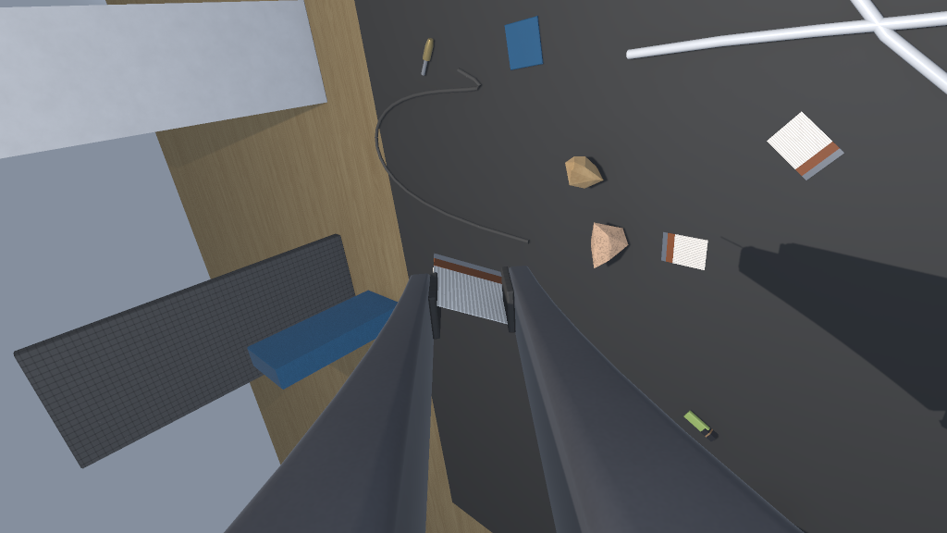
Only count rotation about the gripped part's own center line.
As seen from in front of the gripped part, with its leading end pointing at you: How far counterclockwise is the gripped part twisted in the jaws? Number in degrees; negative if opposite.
23
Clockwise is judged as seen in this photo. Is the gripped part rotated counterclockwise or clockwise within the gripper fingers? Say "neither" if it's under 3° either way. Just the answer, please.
clockwise
